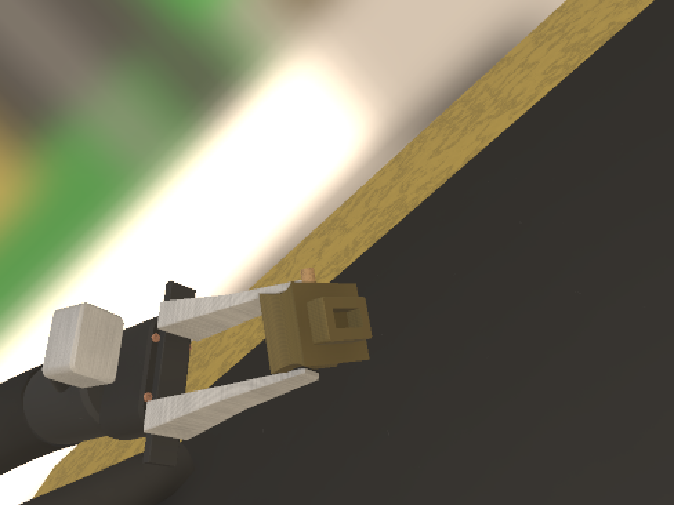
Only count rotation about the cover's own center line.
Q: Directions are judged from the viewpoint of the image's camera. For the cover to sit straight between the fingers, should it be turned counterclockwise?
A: No
